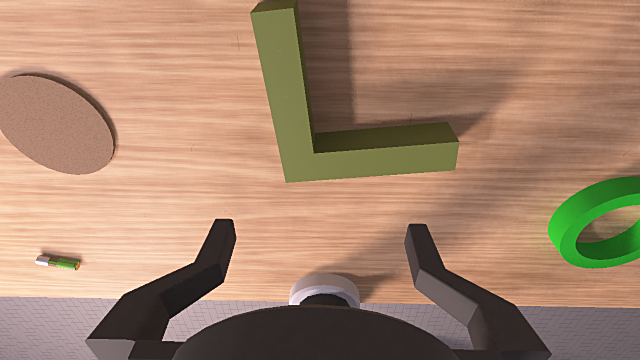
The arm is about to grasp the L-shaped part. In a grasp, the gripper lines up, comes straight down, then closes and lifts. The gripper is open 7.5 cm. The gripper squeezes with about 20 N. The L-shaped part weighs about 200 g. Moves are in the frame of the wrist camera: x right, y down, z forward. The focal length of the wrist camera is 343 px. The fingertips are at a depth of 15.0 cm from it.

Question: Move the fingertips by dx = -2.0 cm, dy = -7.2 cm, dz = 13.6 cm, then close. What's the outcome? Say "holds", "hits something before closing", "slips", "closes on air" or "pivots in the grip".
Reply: holds

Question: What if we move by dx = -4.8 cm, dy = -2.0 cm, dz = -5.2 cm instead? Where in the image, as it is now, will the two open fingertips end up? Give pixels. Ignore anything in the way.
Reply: [22, 185] and [283, 192]

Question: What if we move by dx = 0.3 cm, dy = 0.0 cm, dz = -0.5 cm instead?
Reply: [240, 231] and [417, 236]

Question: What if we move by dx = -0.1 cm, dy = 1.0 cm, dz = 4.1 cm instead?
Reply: [251, 237] and [385, 240]

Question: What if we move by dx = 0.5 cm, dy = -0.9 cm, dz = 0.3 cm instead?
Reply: [246, 209] and [414, 213]

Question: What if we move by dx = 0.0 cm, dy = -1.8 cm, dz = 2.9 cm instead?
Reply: [248, 188] and [392, 191]

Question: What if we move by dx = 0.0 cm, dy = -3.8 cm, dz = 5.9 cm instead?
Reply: [258, 153] and [381, 156]

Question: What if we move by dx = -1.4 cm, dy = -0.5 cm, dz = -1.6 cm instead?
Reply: [189, 222] and [380, 227]

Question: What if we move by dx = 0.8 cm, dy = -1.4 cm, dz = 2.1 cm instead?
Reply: [260, 196] and [411, 200]
